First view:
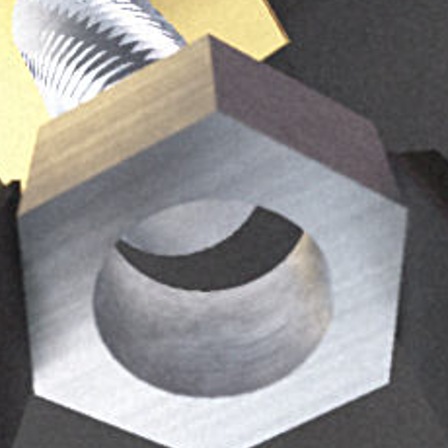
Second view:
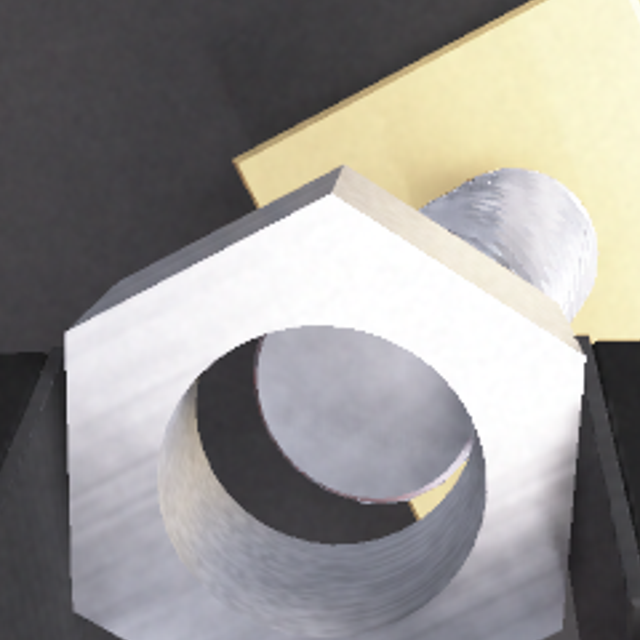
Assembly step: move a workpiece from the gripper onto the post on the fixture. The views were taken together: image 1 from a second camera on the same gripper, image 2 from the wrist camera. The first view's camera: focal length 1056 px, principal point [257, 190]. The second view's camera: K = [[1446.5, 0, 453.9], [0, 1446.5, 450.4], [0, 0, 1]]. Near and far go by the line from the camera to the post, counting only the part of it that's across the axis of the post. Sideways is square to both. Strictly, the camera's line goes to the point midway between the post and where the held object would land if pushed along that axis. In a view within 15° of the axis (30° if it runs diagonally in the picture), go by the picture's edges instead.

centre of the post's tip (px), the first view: [187, 178]
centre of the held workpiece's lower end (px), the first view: [207, 205]
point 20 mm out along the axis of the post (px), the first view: [252, 271]
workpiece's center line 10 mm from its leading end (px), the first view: [211, 260]
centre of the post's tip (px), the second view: [364, 390]
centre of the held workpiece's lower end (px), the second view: [336, 413]
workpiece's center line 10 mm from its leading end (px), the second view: [329, 453]
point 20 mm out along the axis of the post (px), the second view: [273, 475]
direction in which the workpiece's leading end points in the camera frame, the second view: [-0.03, -0.30, 0.95]
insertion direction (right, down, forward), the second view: [0.25, -0.32, 0.91]
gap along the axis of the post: 6.5 mm
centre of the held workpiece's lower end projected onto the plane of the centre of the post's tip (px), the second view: [363, 389]
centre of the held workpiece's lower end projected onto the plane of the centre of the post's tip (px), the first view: [188, 178]

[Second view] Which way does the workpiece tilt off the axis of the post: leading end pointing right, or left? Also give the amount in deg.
left, 15.8°

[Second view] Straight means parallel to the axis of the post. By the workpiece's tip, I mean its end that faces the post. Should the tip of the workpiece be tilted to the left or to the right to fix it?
The tip should be tilted to the right.

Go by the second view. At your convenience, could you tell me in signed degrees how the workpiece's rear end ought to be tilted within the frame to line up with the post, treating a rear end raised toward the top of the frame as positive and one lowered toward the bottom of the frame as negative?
-1.9°

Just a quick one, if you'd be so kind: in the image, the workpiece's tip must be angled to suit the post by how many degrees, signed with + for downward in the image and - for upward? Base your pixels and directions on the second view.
-1.9°
